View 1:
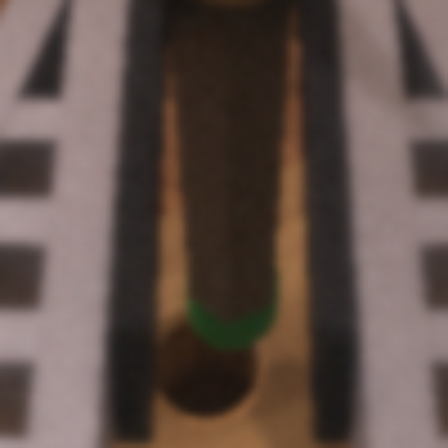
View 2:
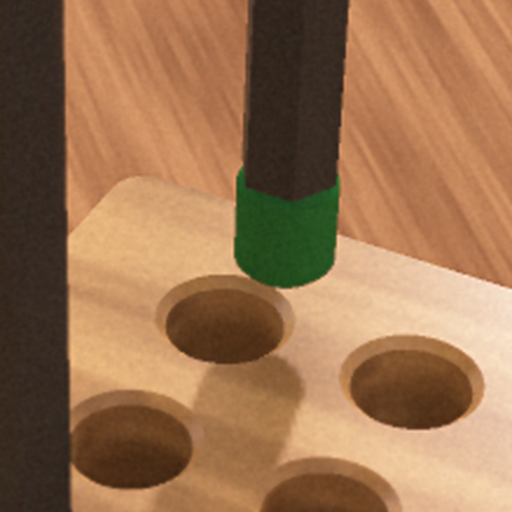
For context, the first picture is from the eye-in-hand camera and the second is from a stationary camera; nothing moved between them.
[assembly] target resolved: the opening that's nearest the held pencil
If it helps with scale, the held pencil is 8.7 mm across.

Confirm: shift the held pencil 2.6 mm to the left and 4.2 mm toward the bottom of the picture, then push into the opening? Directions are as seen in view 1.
Yes. It's already straight, so go ahead.
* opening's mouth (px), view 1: (205, 364)
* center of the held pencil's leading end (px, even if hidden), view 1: (232, 308)
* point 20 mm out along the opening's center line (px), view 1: (202, 311)
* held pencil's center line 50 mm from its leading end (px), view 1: (232, 125)
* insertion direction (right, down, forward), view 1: [0.00, 0.44, 0.90]
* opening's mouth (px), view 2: (225, 318)
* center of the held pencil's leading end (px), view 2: (283, 264)
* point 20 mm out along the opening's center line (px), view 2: (231, 129)
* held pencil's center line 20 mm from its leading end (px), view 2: (294, 69)
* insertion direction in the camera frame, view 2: [0.01, 0.77, 0.64]
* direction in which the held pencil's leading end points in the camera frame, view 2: [0.01, 0.77, 0.64]
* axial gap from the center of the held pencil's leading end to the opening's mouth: 5.6 mm
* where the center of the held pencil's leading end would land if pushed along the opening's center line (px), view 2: (281, 314)
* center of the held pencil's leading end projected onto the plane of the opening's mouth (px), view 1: (232, 322)
